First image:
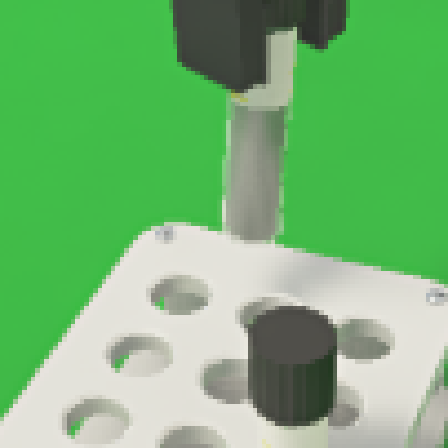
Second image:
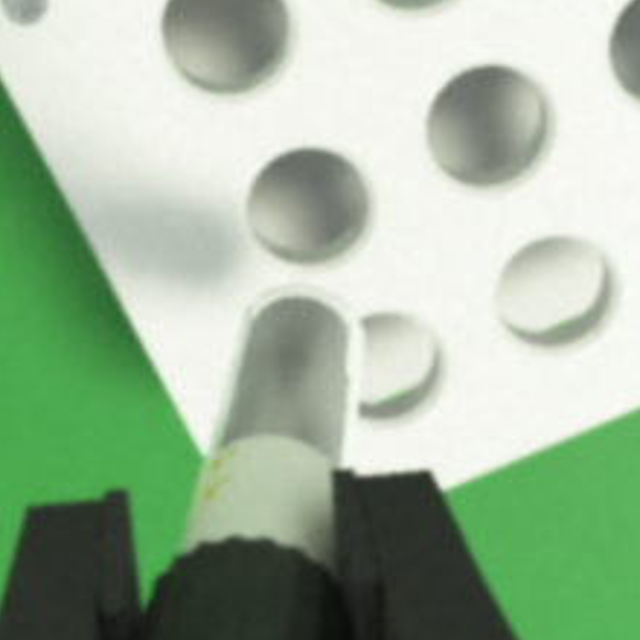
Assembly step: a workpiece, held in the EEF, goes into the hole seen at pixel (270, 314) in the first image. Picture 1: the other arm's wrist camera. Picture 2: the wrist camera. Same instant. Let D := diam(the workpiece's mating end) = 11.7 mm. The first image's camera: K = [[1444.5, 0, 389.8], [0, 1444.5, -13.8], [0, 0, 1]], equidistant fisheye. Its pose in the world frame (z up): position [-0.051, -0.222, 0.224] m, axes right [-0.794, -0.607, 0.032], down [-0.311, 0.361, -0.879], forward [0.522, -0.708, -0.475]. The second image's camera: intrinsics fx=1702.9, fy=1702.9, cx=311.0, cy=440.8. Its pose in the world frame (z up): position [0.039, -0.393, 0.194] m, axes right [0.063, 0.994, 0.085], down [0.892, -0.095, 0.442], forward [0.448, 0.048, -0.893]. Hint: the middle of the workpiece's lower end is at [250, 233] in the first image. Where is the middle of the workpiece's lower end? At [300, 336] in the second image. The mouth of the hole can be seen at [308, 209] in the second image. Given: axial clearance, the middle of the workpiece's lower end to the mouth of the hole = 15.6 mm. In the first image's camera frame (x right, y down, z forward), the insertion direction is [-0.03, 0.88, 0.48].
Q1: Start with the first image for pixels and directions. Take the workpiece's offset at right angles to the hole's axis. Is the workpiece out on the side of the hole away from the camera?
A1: Yes
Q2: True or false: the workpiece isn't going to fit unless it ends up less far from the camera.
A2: True
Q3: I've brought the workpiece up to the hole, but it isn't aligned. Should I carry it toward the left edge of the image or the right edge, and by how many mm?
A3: The right edge, 3 mm
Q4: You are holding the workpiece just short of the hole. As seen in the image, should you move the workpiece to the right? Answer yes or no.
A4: Yes
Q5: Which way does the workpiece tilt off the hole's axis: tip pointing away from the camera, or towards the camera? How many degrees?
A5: towards, 8.2°
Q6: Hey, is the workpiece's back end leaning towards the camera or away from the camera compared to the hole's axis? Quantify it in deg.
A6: away, 8.2°
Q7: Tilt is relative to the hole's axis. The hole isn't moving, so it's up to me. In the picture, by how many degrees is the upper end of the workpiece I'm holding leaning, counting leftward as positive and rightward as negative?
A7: -4.5°
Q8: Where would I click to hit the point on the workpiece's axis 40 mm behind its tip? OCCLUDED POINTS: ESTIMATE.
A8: [263, 46]
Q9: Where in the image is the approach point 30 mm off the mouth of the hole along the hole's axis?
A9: [267, 194]
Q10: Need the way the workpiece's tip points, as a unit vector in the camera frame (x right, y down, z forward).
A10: [-0.10, 0.94, 0.34]
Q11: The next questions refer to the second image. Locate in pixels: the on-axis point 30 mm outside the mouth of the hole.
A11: [338, 324]
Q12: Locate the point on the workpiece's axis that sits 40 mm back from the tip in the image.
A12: [258, 573]
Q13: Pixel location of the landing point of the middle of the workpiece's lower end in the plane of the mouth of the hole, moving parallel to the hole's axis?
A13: [288, 277]
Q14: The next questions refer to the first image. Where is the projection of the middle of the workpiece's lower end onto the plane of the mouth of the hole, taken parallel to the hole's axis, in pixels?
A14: [252, 293]
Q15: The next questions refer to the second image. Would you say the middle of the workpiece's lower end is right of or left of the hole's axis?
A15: left
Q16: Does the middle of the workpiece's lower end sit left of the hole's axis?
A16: yes
